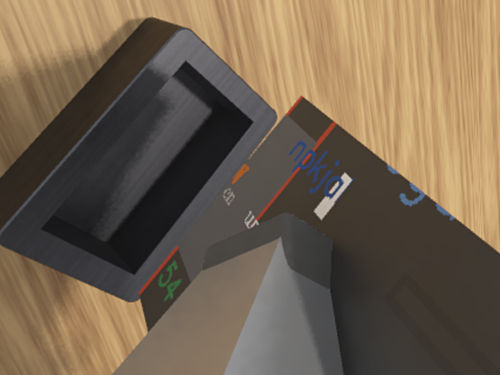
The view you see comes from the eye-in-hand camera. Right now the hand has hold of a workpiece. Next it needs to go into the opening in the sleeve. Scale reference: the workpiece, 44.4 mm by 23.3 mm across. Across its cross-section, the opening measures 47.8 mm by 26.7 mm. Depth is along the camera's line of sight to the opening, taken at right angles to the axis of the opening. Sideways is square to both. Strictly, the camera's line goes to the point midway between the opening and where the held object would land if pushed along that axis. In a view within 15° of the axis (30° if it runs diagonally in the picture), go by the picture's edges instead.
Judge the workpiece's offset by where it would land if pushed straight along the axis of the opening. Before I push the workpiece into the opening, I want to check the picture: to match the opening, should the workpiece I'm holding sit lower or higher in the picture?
lower

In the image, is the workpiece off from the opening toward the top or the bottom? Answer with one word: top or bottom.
top

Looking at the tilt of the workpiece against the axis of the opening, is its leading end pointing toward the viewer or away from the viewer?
Away

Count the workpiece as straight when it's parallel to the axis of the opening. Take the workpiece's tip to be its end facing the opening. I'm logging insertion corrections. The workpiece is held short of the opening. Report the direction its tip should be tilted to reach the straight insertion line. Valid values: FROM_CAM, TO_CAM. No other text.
TO_CAM

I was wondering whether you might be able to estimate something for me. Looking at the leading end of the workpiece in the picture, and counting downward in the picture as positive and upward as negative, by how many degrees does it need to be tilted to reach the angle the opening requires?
+12°

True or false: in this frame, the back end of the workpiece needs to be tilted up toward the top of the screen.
True

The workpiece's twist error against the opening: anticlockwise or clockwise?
The twist error is anticlockwise.

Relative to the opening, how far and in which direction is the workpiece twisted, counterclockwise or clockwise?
It's twisted 5° counterclockwise.
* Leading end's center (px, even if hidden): (266, 218)
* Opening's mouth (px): (159, 169)
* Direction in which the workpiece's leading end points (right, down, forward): [-0.47, -0.31, 0.82]
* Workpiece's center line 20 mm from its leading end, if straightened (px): (332, 266)
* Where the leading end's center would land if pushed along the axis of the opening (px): (175, 151)
